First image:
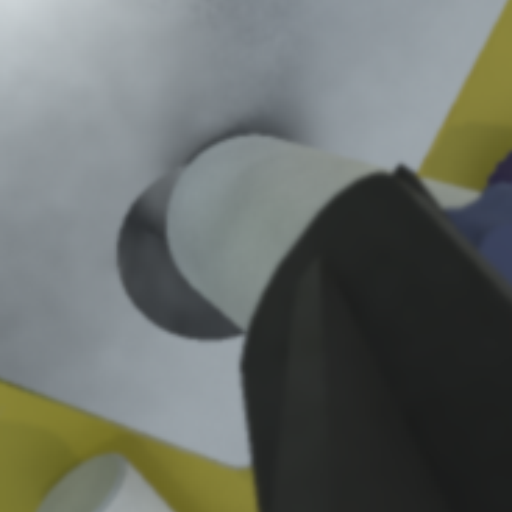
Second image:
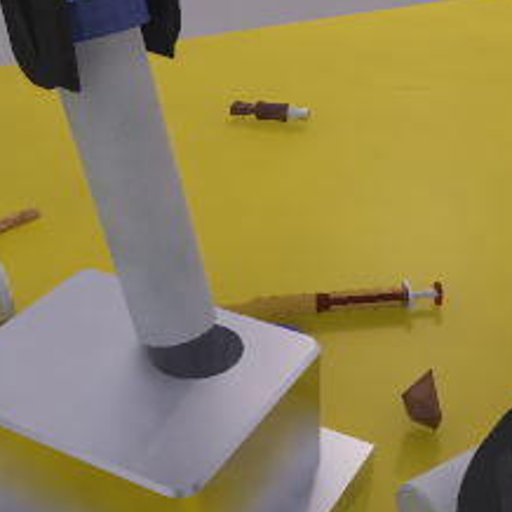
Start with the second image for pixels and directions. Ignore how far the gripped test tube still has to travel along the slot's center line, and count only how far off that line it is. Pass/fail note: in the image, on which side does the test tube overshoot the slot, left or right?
Left
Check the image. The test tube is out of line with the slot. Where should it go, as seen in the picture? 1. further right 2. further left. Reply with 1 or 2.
1
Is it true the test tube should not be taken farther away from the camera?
Yes
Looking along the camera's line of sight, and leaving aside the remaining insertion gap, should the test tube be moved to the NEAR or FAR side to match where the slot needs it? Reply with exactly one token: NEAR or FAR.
NEAR
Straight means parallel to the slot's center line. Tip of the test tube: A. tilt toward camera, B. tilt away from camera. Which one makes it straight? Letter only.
B
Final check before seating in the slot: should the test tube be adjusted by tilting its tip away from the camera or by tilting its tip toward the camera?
It should be adjusted by tilting its tip 11° away from the camera.
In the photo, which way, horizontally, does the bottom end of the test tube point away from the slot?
Right
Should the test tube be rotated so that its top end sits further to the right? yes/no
yes
